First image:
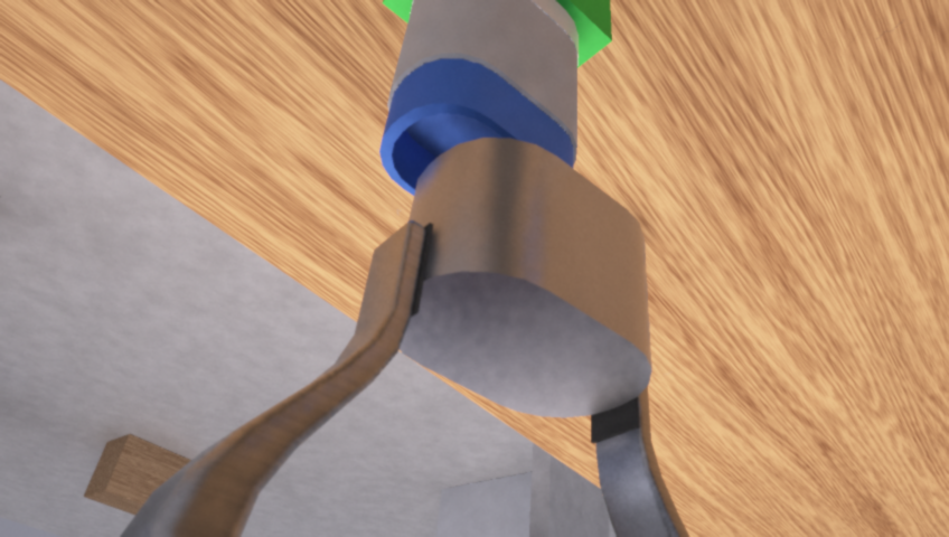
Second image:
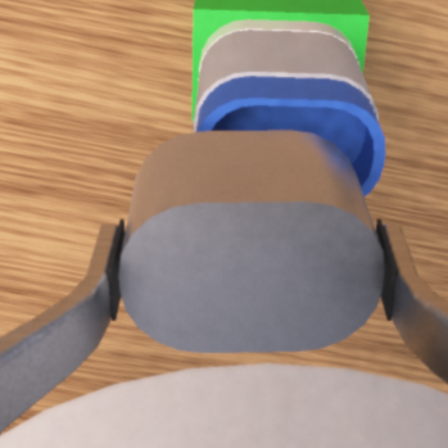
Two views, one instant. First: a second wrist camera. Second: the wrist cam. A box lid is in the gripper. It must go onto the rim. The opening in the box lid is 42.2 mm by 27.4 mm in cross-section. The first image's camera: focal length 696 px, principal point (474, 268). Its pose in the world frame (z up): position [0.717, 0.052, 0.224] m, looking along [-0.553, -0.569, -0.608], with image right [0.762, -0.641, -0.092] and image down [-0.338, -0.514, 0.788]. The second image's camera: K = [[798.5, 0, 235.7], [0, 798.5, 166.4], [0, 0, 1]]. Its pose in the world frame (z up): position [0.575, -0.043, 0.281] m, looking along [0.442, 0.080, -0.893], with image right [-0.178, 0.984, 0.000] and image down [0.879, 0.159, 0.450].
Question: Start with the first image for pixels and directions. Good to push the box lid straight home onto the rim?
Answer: Not yet. Move the box lid 11 mm to the left and 1 mm toward the viewer. Then slide it straight on.
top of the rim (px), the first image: (478, 180)
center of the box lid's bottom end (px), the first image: (530, 224)
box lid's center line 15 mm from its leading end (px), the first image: (525, 286)
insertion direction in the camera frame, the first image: [0.09, -0.79, 0.61]
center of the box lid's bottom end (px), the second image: (246, 199)
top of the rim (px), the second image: (289, 156)
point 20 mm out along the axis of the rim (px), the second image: (295, 201)
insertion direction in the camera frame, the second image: [0.00, -0.45, 0.89]
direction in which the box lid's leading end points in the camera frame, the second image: [-0.03, -0.45, 0.89]
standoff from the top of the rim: 9 mm
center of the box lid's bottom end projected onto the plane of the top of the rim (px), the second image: (245, 179)
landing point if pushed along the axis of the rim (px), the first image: (532, 189)
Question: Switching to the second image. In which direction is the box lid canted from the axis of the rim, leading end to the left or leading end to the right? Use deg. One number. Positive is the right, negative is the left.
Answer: -1.4
